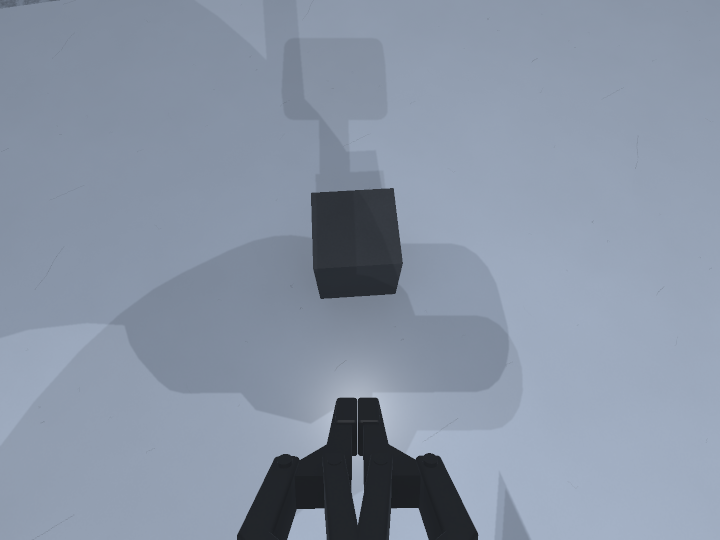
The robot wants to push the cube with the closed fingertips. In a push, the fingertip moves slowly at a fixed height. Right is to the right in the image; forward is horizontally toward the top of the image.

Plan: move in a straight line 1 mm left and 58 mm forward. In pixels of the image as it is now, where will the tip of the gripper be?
[355, 275]

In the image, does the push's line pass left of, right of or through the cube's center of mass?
Through it

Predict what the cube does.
It slides along with almost no turn.

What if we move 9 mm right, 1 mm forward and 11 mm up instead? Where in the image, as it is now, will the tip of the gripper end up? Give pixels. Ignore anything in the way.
[383, 408]
